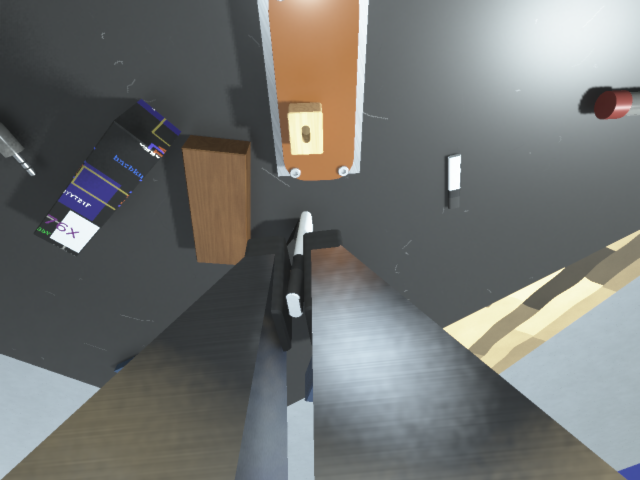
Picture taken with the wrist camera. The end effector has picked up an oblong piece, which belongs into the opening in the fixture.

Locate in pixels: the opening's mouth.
(306, 134)

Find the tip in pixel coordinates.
(306, 221)

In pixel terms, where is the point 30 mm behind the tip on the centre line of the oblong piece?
(297, 285)

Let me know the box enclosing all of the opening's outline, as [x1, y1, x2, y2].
[301, 125, 310, 143]

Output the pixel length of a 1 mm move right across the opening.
2.2

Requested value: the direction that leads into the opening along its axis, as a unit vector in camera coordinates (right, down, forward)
[-0.03, -0.63, 0.78]

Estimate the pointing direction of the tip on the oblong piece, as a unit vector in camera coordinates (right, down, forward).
[0.05, -0.56, 0.83]

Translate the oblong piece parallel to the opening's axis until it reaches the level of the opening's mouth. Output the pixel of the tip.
(307, 142)

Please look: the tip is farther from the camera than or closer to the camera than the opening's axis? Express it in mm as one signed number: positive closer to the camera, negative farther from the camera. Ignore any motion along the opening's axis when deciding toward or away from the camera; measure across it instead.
-3.9

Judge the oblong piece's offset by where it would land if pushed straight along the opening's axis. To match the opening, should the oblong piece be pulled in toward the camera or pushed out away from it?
Pulled in

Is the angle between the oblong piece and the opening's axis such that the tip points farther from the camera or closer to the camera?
farther

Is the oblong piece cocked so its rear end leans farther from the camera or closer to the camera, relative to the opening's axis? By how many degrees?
closer, 5 degrees

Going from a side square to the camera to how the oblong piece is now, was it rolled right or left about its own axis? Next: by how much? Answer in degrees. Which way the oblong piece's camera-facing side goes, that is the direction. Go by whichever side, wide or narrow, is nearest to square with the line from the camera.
left, 14 degrees

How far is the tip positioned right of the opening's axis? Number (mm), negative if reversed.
0.5

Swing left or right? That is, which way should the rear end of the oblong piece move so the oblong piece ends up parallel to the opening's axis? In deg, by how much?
right, 4 degrees

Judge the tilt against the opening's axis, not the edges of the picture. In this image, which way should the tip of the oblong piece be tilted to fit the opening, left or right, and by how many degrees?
Left, 4 degrees

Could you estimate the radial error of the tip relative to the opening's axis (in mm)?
4.0 mm
